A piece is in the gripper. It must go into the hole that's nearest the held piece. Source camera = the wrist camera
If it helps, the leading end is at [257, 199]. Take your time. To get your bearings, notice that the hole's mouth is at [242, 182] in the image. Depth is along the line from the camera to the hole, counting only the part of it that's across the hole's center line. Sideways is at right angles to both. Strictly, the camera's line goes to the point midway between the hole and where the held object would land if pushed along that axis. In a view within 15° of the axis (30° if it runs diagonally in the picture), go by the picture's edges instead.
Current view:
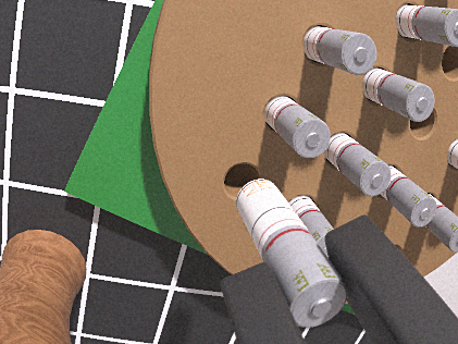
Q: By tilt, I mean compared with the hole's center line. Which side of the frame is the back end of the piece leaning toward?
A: Right
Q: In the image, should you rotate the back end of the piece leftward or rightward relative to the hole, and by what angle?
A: Leftward, 2°
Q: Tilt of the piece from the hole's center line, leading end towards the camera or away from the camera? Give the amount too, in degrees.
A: towards, 3 deg
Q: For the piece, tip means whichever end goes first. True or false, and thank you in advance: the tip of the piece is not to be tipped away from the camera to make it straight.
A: False
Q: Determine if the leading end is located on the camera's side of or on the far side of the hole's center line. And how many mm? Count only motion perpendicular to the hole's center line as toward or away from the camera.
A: camera's side, 14.9 mm
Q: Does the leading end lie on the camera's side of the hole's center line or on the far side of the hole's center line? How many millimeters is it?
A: camera's side, 14.9 mm
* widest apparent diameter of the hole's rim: 37 px
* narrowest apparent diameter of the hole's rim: 33 px
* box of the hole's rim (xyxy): [224, 164, 260, 198]
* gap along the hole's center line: 44.3 mm
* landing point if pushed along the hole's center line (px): [230, 151]
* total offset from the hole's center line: 15.0 mm
